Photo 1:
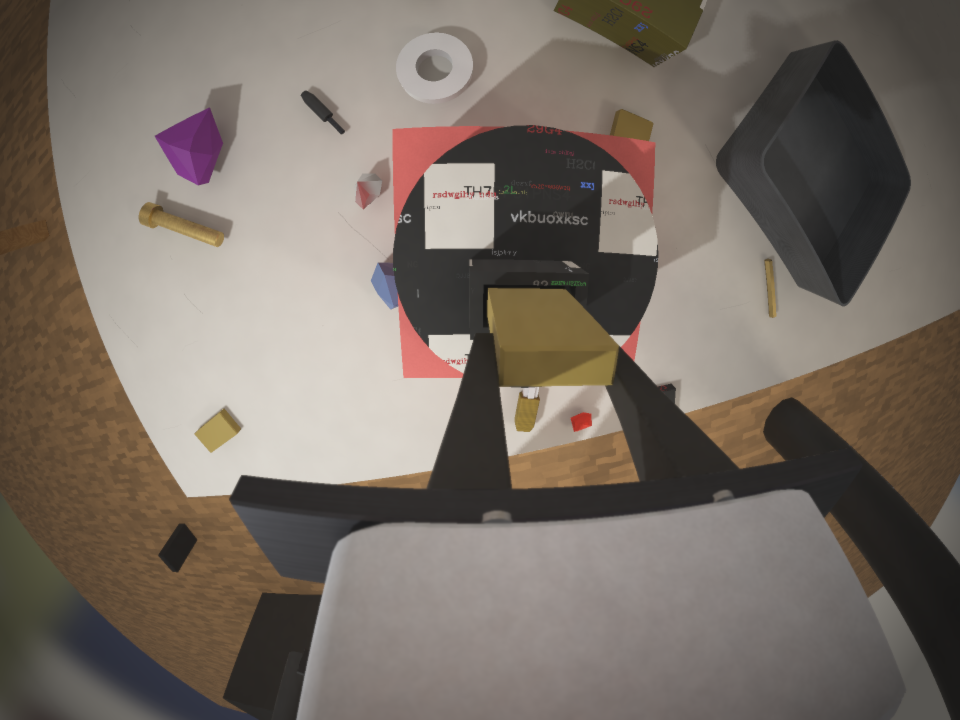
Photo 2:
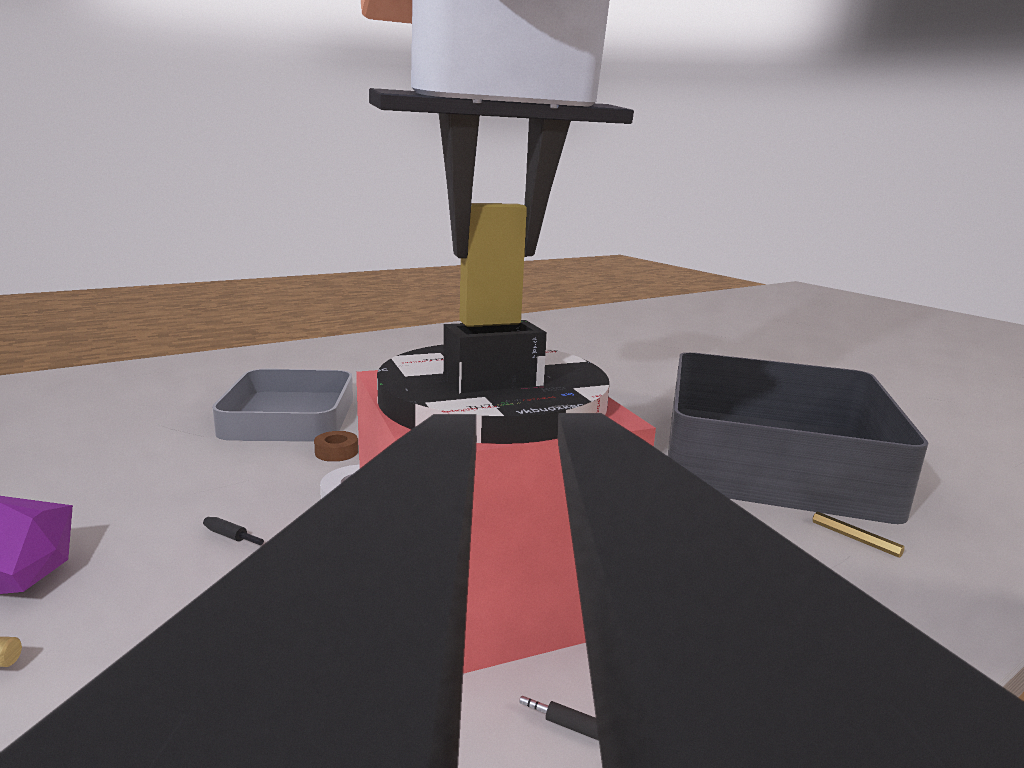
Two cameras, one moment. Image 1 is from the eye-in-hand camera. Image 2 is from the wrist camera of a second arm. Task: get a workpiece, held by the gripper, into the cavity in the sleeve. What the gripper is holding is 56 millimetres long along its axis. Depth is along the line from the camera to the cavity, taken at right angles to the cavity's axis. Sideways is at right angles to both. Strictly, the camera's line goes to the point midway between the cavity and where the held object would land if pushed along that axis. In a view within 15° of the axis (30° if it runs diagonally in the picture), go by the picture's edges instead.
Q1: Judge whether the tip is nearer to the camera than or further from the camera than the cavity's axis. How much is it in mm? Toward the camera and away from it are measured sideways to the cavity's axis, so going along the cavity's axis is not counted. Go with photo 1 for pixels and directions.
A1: 2.8 mm nearer
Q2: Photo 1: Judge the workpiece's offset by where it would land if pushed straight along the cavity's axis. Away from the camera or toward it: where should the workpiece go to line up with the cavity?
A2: Away from it
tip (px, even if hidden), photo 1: (526, 301)
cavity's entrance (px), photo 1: (529, 306)
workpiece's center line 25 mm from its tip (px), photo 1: (538, 324)
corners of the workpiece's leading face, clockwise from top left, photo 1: (490, 290), (562, 291), (560, 313), (490, 312)
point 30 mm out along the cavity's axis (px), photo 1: (544, 335)
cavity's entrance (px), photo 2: (494, 328)
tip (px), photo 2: (490, 323)
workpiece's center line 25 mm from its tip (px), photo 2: (492, 271)
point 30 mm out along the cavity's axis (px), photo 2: (496, 265)
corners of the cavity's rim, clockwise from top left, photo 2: (456, 325), (520, 322), (533, 330), (466, 334)
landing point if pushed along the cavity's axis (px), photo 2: (490, 327)
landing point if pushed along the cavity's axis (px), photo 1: (525, 300)
